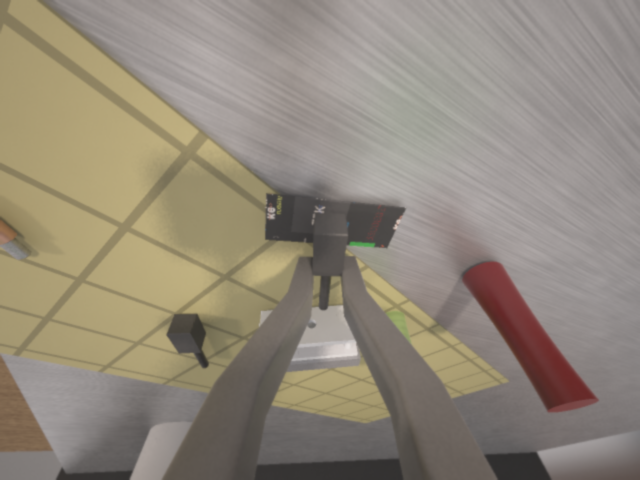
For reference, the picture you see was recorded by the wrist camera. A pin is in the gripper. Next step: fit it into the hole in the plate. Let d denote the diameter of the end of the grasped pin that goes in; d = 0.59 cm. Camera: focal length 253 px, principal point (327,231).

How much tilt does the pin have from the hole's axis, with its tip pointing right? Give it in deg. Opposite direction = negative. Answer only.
-2
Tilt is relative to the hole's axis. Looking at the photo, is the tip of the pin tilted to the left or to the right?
To the left.
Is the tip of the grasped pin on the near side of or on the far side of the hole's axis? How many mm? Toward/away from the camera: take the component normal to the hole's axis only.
Far side, 2.2 mm
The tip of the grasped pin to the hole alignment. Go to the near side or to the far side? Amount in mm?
Near side, 2.2 mm
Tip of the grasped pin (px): (323,306)
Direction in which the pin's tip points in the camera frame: [-0.06, 0.74, 0.67]
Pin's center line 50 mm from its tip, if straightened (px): (323,248)
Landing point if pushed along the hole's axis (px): (323,320)
